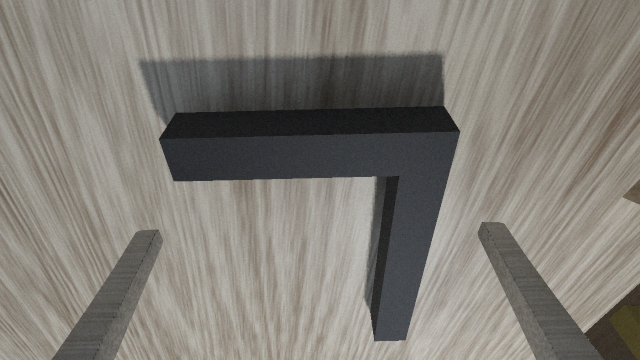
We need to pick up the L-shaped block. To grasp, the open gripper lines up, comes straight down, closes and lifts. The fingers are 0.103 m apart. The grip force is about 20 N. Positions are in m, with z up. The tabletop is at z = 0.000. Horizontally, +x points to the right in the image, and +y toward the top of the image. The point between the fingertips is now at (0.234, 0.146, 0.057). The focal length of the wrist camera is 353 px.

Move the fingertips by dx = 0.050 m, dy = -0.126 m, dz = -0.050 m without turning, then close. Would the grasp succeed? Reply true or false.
true

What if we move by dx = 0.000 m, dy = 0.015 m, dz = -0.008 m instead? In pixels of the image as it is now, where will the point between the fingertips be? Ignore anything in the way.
(320, 180)

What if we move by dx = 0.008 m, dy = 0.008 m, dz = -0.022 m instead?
(342, 171)

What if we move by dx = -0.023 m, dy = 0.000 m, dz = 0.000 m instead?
(250, 232)

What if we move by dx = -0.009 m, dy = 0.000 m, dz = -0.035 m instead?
(295, 167)
